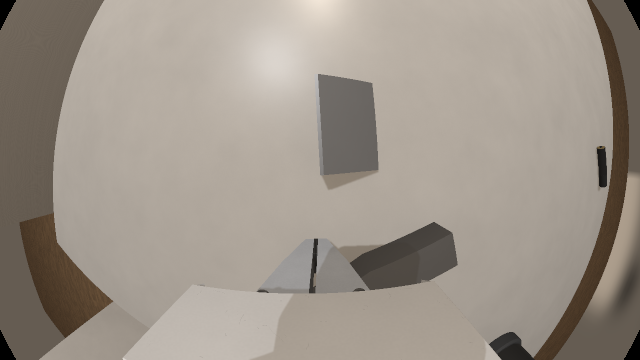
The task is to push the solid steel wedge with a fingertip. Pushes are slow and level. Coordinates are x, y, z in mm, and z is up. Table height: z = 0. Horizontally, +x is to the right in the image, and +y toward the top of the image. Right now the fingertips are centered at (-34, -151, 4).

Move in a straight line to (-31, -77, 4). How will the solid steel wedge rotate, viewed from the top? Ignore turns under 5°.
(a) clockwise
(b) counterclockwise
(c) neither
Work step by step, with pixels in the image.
The push goes from (316, 247) to (320, 137).
In the image, it goes mostly up.
The center of mass is at (340, 125).
The push's line passes left of the center of mass.
Pushing up, left of the center of mass, turns it clockwise.
Answer: a

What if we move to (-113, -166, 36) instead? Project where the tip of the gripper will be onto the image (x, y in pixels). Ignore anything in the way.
(193, 279)

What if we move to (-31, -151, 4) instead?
(320, 247)
